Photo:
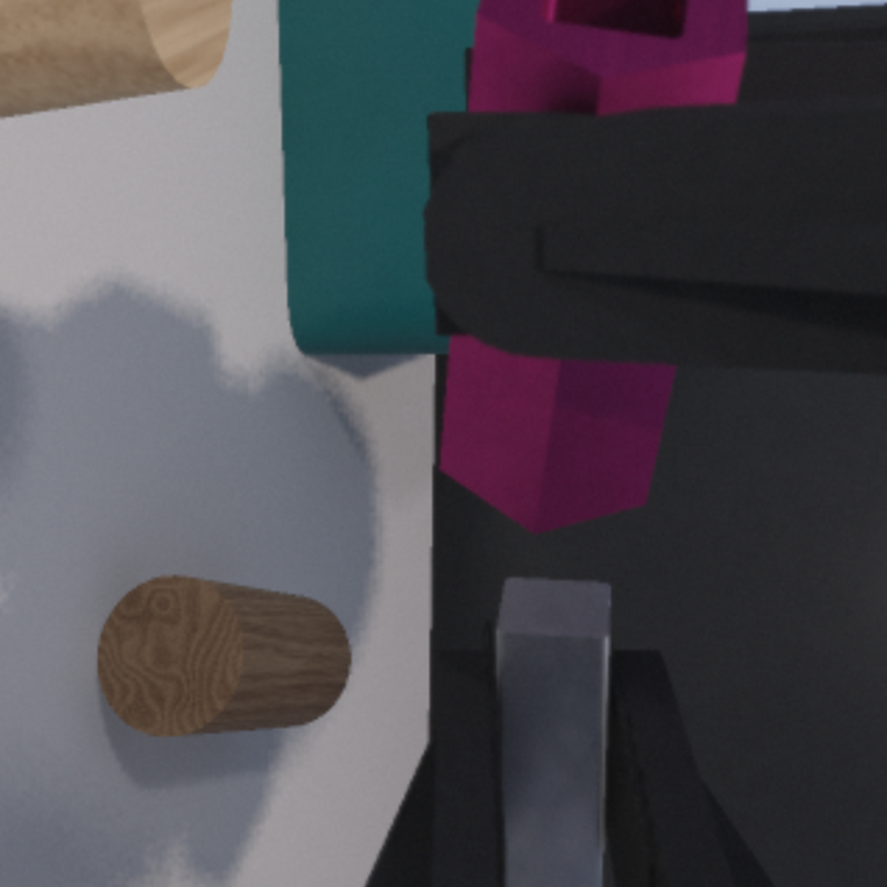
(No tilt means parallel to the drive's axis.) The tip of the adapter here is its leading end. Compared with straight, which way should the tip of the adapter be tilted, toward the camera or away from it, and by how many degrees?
Toward the camera, 25°
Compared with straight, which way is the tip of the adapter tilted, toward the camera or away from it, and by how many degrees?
Away from the camera, 25°
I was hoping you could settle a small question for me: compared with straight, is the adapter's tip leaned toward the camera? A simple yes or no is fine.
No
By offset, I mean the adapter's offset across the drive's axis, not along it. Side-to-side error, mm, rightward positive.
-0.8 mm
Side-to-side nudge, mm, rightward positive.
0.8 mm
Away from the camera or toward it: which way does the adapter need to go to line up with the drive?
toward
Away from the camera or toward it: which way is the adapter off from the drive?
away
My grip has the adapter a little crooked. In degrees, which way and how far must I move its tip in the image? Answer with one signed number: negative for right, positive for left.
-5°
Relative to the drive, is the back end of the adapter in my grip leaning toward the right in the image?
Yes
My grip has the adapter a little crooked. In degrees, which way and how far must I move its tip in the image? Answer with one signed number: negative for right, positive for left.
-5°
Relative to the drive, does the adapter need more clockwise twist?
No.
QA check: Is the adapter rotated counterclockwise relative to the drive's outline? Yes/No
No
